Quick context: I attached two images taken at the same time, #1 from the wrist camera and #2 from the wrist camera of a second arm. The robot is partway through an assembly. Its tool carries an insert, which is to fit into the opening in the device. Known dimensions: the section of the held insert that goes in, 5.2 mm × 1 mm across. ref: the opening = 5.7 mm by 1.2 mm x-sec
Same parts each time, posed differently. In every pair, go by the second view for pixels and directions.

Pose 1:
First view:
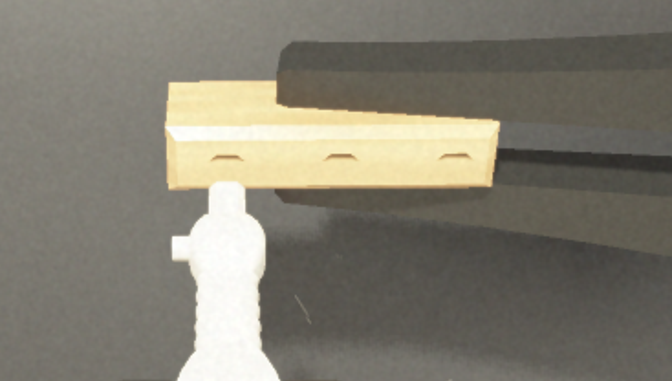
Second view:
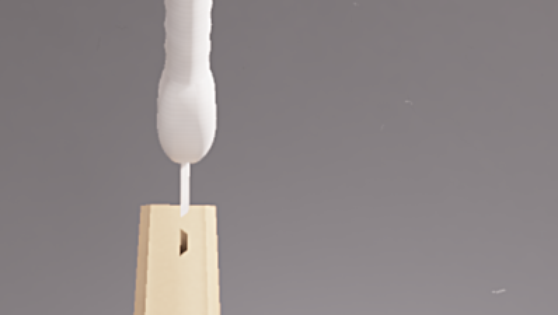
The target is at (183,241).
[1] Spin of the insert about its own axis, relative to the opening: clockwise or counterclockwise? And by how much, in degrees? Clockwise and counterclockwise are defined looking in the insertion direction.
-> 0°

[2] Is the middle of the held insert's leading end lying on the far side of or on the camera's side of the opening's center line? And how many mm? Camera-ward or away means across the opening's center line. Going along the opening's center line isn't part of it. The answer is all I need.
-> 0 mm

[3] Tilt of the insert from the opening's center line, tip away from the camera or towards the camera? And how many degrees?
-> 0°

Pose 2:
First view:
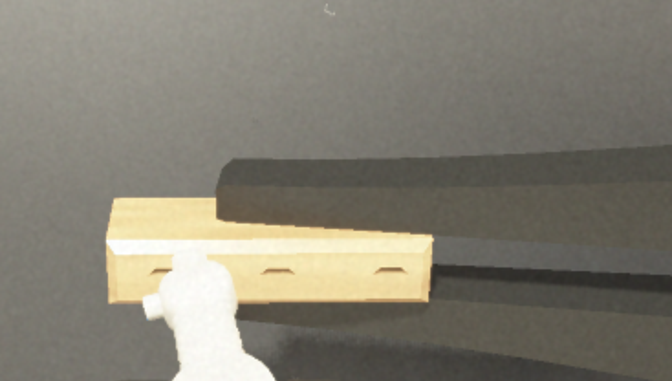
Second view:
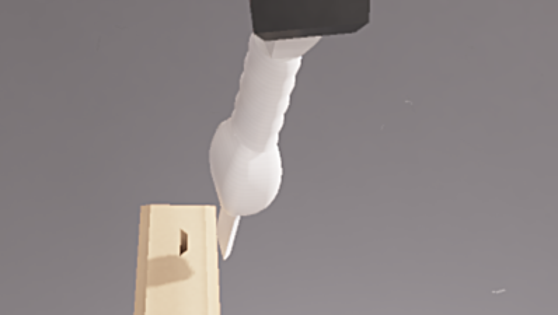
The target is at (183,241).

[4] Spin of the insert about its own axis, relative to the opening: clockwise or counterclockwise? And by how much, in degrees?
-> Counterclockwise, 13°

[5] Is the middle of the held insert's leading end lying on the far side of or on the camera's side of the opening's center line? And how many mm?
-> Camera's side, 3 mm

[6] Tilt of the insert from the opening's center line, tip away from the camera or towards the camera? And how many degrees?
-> Away, 7°

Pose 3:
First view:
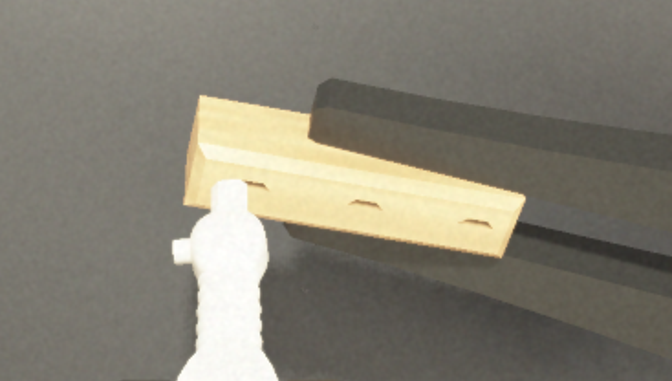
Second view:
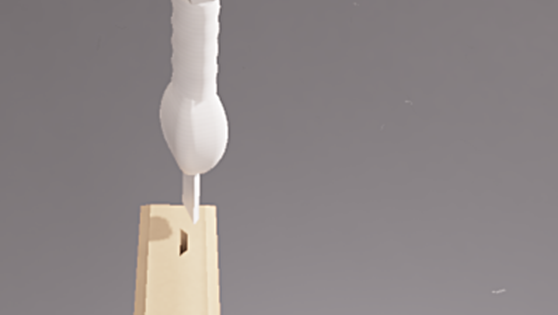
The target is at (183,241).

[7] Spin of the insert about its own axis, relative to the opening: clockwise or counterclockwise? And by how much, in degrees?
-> Counterclockwise, 19°

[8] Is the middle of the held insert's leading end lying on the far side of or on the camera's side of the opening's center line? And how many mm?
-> Far side, 4 mm

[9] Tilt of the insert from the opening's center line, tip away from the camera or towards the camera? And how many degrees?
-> 0°

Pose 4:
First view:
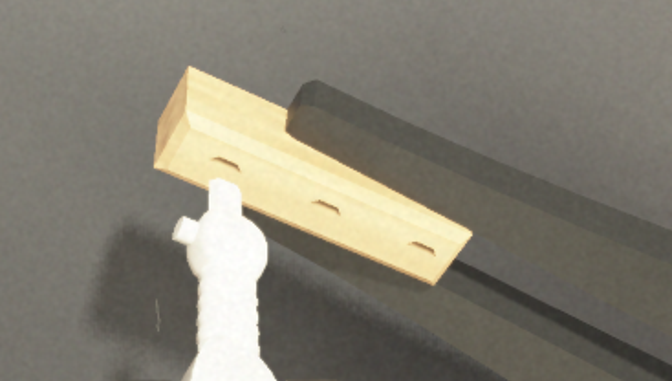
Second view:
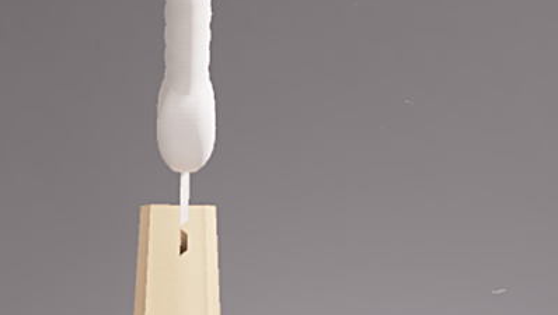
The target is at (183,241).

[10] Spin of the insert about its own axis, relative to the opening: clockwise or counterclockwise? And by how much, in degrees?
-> 0°

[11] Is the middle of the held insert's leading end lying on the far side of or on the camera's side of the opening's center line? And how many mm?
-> 0 mm

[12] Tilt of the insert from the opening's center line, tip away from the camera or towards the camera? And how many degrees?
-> 0°

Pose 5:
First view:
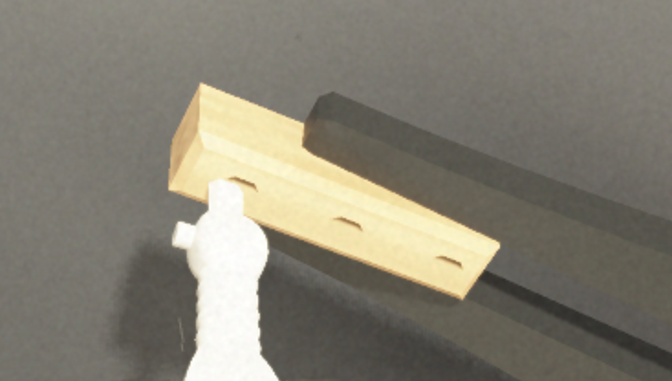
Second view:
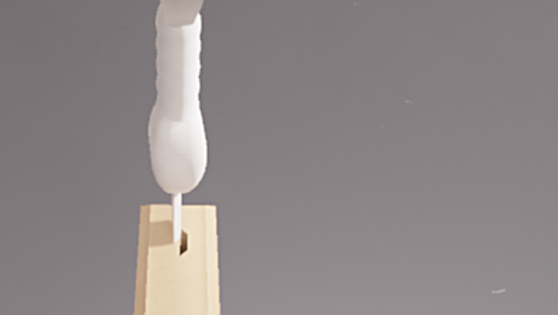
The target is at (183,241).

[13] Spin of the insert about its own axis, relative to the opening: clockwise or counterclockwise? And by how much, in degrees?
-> Counterclockwise, 5°

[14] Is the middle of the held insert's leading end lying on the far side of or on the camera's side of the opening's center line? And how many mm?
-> Far side, 2 mm

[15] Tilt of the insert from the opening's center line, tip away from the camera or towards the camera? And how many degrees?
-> 0°

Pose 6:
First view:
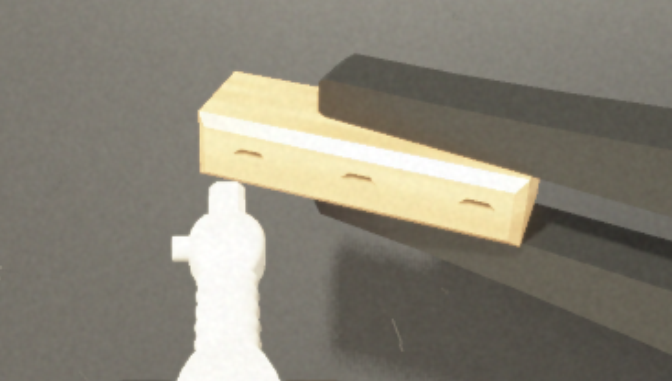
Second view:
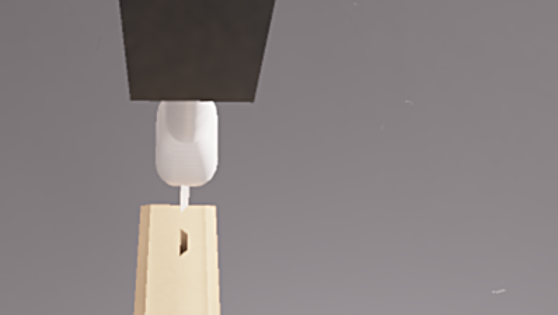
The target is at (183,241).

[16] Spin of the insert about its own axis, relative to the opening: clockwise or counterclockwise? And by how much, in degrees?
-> 0°

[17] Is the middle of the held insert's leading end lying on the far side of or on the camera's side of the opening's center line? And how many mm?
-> 0 mm

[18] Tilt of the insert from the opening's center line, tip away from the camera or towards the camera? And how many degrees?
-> Away, 24°
